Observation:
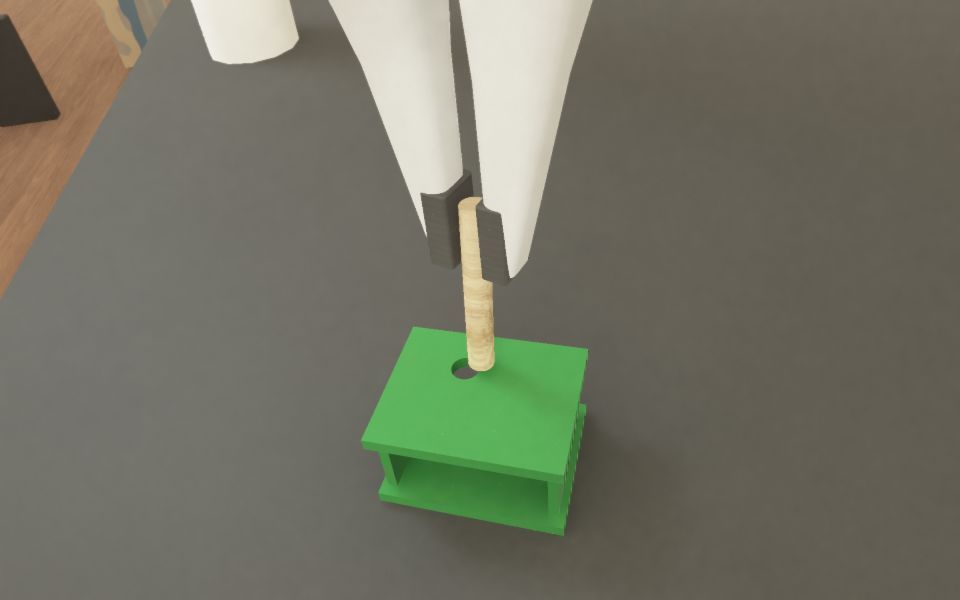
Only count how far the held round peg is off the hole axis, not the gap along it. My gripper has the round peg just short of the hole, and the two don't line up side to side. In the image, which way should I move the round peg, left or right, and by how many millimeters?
Left, 5.0 mm
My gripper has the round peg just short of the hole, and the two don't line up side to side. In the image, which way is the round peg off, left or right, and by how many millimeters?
Right, 5.0 mm
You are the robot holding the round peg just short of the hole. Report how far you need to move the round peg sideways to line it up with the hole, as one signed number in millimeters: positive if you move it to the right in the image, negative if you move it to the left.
-5.0 mm
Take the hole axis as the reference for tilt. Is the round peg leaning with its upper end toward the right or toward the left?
Its upper end is leaning toward the right.
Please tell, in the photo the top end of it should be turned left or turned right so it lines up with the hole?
left
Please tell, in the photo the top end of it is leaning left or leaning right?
right
